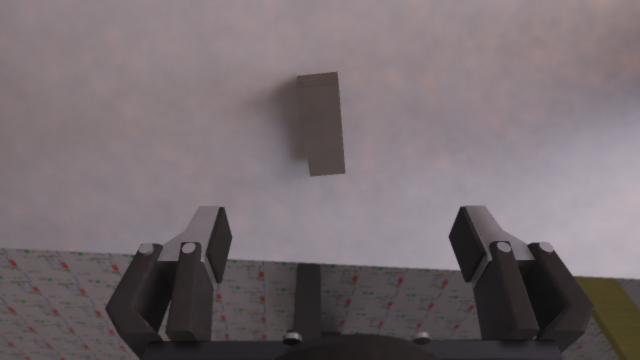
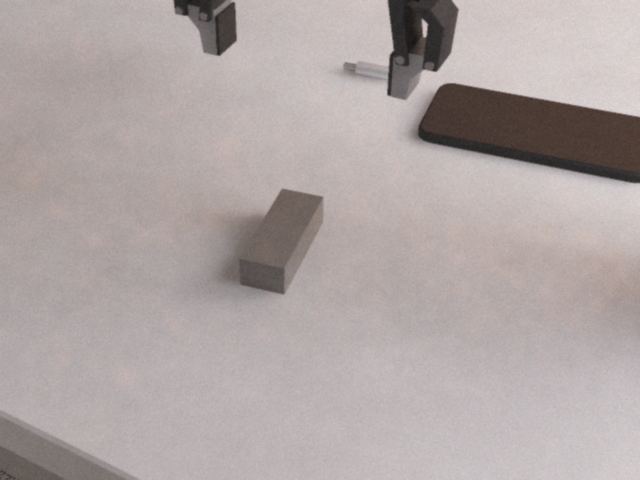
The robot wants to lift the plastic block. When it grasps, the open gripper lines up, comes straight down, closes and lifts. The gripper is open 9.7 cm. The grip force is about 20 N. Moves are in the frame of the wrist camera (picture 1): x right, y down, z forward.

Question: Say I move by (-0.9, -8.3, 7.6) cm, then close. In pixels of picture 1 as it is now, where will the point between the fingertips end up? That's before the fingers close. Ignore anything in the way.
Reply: (320, 80)

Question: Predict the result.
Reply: It's held firmly, and lifts cleanly.

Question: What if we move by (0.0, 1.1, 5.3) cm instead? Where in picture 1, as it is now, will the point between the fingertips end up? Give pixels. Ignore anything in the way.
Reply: (335, 229)

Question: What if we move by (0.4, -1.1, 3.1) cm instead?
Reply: (344, 193)

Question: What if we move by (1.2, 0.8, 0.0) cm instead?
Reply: (368, 241)

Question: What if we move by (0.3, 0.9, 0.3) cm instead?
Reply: (346, 242)

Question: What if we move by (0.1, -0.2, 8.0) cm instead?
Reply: (334, 203)

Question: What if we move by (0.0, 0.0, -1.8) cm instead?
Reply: (344, 227)

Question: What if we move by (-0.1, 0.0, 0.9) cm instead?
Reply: (338, 219)

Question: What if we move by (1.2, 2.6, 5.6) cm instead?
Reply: (354, 253)
